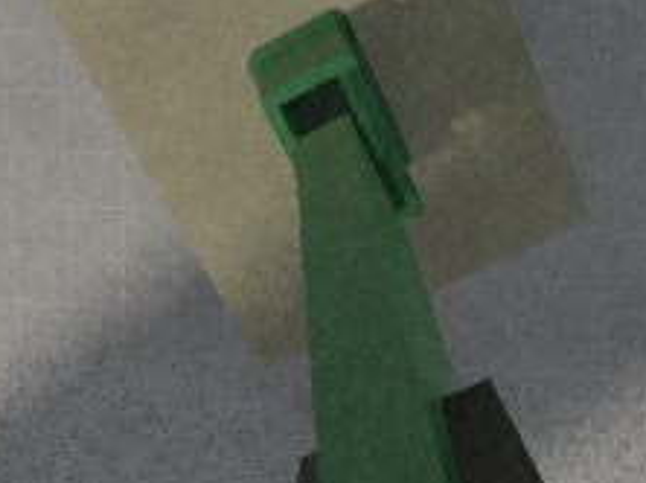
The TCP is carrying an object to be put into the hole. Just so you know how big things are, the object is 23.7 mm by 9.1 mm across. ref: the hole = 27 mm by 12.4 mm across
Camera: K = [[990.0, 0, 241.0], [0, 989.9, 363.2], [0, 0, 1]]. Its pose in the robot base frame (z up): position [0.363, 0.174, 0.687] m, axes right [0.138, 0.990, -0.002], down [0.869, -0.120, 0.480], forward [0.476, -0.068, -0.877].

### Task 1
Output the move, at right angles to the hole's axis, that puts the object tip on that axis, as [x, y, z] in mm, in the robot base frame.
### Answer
[1.5, 0.5, 0.0]
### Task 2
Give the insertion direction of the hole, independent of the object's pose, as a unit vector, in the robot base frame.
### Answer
[0.00, 0.00, -1.00]
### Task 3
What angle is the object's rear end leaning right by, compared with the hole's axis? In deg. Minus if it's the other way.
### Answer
-1
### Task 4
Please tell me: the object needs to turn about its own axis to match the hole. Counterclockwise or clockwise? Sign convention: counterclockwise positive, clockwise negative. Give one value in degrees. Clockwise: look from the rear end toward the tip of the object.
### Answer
0
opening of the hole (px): (344, 157)
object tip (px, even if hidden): (353, 192)
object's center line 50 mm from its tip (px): (387, 343)
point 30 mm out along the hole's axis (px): (362, 217)
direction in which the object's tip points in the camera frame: [0.02, -0.48, 0.87]
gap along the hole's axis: 23.0 mm
